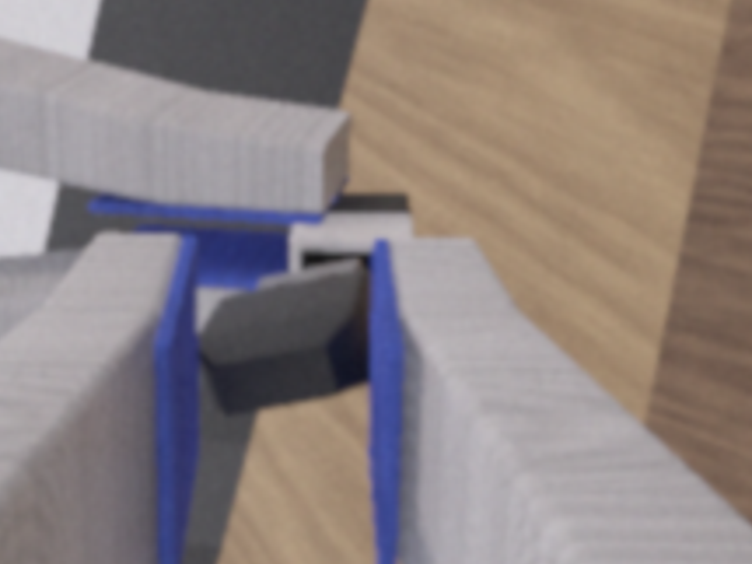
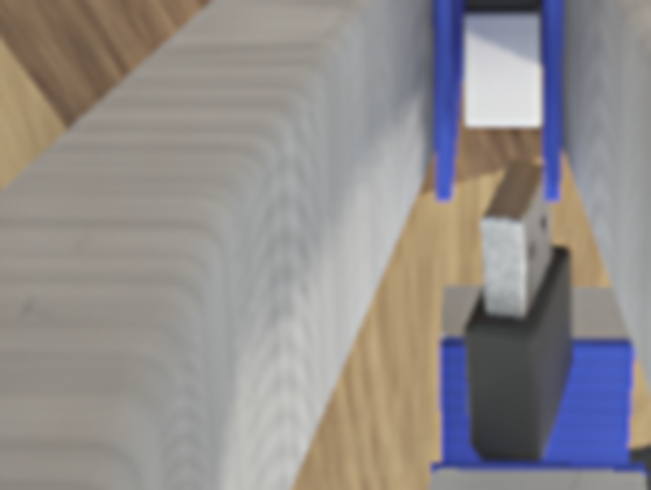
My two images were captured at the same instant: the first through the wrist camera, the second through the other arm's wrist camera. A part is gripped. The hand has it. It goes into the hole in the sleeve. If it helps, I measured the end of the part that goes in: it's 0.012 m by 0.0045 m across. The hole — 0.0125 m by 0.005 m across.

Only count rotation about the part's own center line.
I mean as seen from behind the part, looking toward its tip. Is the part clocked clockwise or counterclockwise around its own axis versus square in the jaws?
Counterclockwise
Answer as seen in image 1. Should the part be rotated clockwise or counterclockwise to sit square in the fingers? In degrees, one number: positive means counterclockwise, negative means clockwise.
-14
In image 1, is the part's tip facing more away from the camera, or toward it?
Away
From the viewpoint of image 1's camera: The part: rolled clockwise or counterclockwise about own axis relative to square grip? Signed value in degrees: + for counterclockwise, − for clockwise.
14
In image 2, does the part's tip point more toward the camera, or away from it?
Toward
